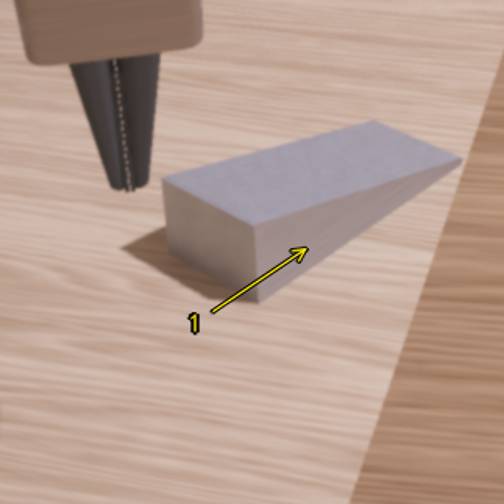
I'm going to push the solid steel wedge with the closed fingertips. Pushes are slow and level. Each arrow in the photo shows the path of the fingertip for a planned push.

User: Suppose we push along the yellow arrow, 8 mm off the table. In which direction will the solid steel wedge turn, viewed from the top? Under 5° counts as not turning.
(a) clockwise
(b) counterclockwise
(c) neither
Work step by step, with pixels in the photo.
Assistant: The push goes from (212, 311) to (305, 249).
In the photo, it goes mostly right.
The center of mass is at (292, 200). Projected to the push's height, it's at (292, 207).
The push's line passes below the center of mass.
Pushing right, below the center of mass, turns it counterclockwise.
Answer: b
